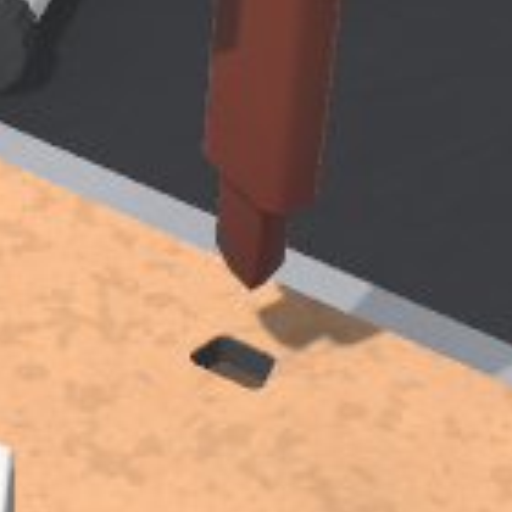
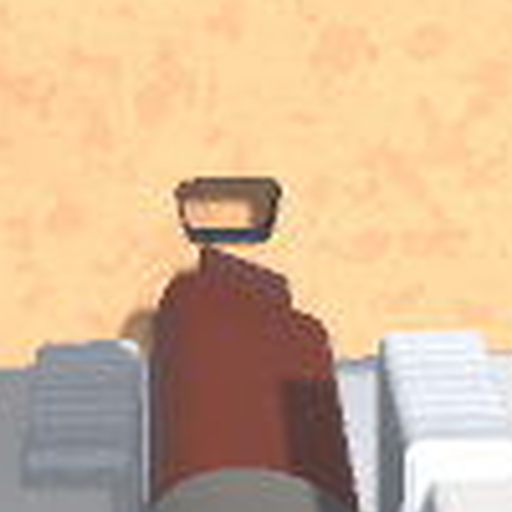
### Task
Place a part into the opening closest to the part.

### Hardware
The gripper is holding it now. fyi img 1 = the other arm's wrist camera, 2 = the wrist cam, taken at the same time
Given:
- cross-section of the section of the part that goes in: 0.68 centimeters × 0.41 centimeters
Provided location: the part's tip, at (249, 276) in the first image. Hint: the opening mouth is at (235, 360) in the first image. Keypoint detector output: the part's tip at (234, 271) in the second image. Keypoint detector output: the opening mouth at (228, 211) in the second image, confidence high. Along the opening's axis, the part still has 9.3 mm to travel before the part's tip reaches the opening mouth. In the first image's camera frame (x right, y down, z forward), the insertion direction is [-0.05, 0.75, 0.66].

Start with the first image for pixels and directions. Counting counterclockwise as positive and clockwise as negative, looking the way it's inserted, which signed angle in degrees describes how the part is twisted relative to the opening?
-24°
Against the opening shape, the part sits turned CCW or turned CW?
CW
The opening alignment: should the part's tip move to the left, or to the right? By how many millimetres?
Left, 0.7 mm
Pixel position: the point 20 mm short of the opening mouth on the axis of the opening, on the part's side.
(248, 194)
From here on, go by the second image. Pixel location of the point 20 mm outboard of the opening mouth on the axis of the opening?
(238, 303)
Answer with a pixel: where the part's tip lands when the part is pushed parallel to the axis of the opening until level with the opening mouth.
(230, 231)
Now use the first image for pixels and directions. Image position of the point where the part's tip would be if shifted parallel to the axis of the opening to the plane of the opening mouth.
(243, 350)
